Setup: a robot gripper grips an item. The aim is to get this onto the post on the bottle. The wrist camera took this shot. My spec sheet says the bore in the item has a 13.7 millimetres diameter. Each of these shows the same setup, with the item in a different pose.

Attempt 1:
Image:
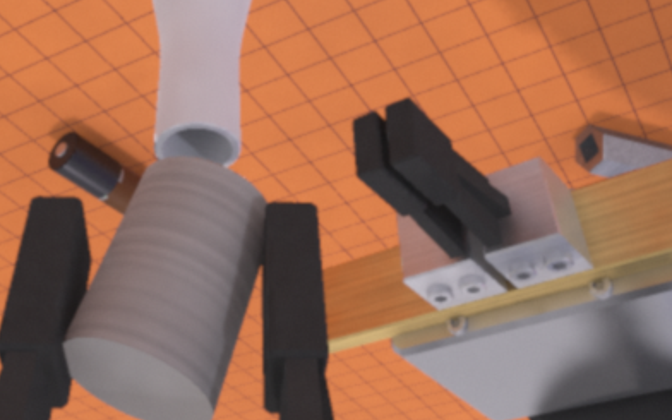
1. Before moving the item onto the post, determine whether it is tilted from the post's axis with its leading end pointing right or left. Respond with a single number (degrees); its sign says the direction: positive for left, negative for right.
-19

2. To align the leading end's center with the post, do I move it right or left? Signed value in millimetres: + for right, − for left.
-1.5

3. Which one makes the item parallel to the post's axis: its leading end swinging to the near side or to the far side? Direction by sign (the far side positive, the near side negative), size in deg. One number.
-1

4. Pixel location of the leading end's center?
[207, 200]

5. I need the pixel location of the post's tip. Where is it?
[197, 150]

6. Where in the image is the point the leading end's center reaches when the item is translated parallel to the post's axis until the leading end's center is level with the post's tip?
[208, 150]

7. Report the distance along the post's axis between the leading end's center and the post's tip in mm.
7.6 mm

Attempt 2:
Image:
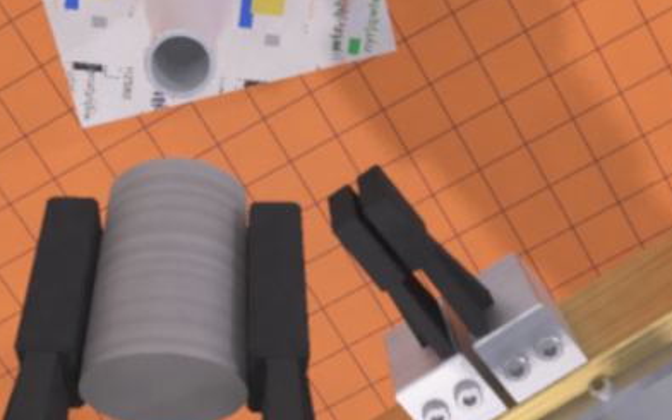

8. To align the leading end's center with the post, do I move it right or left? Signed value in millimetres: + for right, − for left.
-1.8

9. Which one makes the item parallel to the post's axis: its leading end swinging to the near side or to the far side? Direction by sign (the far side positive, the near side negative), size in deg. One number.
27

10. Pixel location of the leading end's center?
[178, 199]

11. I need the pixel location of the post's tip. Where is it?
[180, 64]

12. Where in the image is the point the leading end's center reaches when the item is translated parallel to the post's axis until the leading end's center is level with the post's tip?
[186, 109]

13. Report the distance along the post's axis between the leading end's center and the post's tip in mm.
28.8 mm

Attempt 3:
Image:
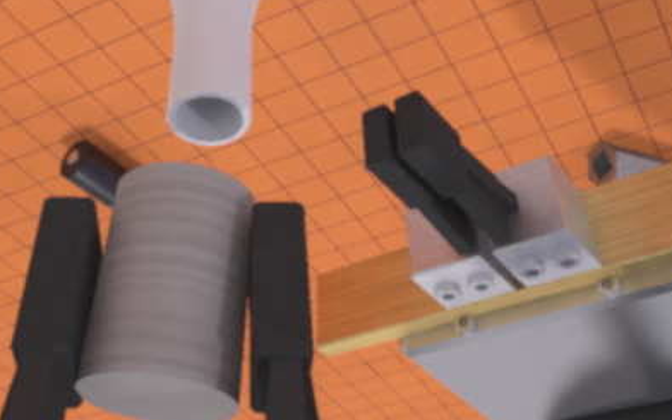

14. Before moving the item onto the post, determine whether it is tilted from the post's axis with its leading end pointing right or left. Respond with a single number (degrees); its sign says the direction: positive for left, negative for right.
-4

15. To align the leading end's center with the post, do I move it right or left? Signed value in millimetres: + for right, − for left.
2.4

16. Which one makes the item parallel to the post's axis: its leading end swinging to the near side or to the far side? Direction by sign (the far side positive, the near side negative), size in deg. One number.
8

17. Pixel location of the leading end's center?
[186, 196]

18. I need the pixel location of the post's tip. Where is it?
[208, 119]

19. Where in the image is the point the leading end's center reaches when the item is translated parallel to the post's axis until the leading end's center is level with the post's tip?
[191, 121]

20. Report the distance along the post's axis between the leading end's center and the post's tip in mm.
11.9 mm

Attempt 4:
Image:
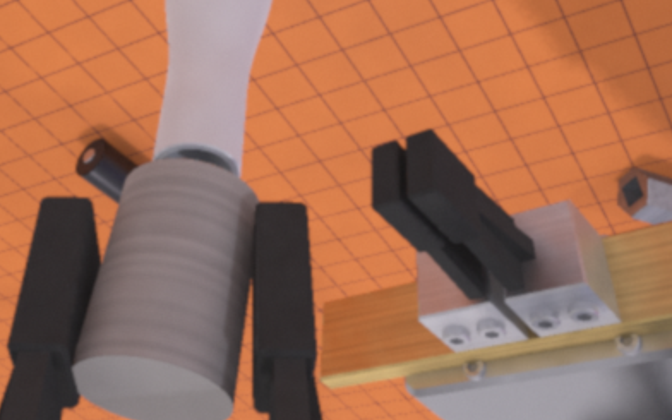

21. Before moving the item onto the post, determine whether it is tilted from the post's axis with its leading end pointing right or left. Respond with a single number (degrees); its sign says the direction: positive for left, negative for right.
-4

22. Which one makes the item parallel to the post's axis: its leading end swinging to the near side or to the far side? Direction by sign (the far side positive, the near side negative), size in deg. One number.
2

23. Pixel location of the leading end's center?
[192, 198]

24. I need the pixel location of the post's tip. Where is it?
[195, 171]

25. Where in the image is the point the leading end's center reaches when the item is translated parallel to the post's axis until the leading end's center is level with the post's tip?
[195, 173]

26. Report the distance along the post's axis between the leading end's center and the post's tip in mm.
3.7 mm

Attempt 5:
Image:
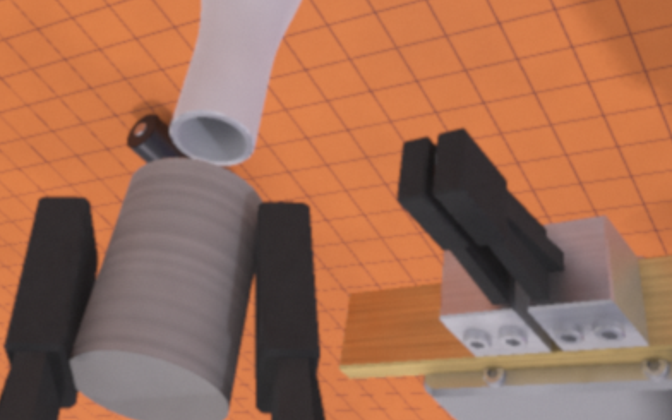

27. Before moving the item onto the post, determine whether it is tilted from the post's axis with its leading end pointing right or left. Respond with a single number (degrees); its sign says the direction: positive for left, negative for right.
0

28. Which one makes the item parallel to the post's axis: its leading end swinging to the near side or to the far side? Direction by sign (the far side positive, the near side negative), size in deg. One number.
0

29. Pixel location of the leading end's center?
[197, 199]

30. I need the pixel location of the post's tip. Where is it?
[211, 139]

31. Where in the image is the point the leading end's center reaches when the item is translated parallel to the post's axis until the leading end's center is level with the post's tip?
[211, 144]

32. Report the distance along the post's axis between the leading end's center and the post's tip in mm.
8.6 mm

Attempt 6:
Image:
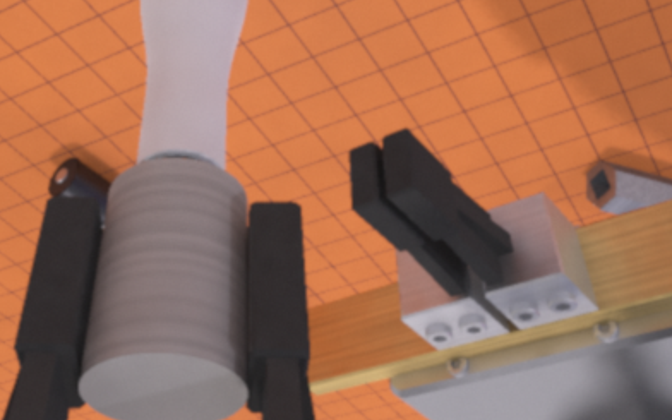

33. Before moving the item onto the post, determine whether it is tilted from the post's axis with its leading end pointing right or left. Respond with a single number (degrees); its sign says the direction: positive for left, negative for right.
0

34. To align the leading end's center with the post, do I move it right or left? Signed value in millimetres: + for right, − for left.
0.0

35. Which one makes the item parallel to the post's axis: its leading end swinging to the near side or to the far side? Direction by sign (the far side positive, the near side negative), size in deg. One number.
0

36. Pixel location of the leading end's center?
[178, 199]

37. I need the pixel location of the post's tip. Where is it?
[179, 178]

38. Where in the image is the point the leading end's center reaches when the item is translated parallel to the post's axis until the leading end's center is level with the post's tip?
[179, 178]

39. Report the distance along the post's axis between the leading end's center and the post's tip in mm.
3.1 mm

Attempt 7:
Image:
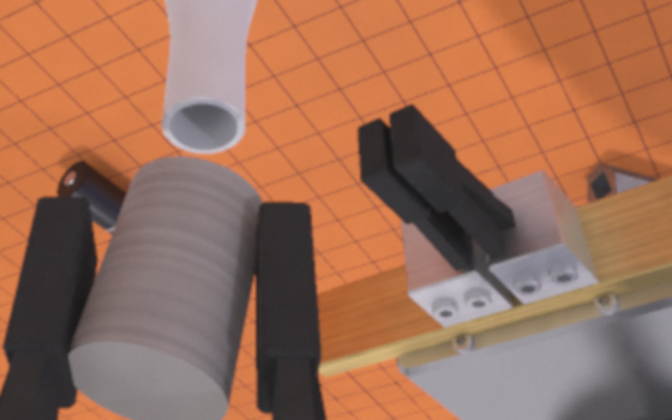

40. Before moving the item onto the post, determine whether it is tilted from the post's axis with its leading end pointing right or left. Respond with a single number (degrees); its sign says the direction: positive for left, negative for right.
-11

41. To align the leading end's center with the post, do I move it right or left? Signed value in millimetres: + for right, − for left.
0.2

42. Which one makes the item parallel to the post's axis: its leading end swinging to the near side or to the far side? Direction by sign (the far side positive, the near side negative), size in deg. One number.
1

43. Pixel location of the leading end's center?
[198, 200]

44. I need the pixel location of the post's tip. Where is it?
[203, 127]

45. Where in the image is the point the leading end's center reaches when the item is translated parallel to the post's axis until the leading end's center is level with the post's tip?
[202, 126]

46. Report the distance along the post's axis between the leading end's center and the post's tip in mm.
12.2 mm

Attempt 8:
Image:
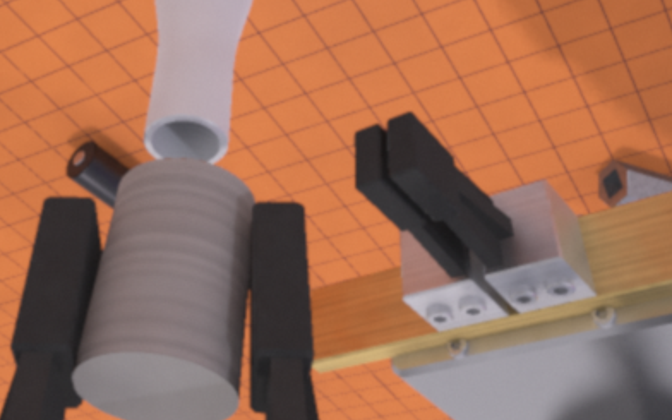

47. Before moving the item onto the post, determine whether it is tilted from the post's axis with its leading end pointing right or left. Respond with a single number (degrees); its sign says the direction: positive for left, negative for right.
-3

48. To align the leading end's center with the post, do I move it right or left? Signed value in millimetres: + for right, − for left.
-1.1

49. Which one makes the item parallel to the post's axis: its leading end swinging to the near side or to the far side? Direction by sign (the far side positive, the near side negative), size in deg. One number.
1

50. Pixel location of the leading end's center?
[187, 199]

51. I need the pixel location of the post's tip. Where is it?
[185, 143]

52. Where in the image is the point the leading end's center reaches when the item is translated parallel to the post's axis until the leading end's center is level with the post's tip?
[194, 138]

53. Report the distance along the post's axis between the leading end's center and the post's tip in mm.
9.5 mm
